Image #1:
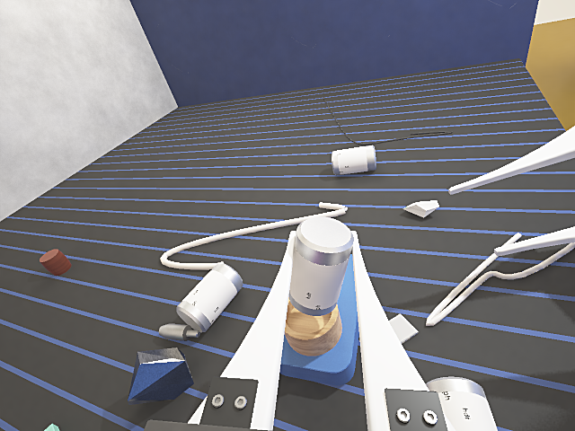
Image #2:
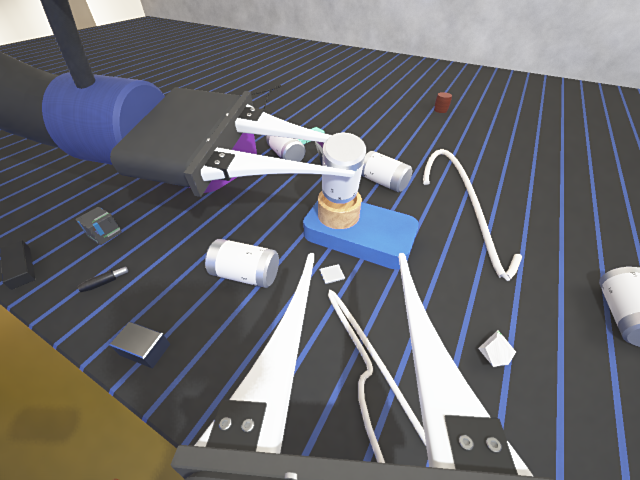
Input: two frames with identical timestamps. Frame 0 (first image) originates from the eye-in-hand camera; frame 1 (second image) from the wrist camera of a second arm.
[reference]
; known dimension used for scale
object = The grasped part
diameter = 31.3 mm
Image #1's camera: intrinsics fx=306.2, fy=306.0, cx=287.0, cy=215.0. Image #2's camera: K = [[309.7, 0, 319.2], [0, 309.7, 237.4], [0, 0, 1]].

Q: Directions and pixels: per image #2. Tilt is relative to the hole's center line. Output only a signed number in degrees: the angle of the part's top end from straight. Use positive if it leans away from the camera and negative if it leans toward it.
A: -19
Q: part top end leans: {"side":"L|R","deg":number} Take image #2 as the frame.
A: {"side":"R","deg":2}
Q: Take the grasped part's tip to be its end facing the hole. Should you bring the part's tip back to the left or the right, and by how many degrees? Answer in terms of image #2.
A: The right, 2°
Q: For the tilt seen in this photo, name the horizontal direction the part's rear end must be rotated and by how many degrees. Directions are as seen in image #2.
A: Left, 2°
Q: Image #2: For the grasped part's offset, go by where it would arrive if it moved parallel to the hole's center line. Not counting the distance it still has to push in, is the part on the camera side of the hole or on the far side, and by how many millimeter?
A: On the camera side, 5.8 mm.
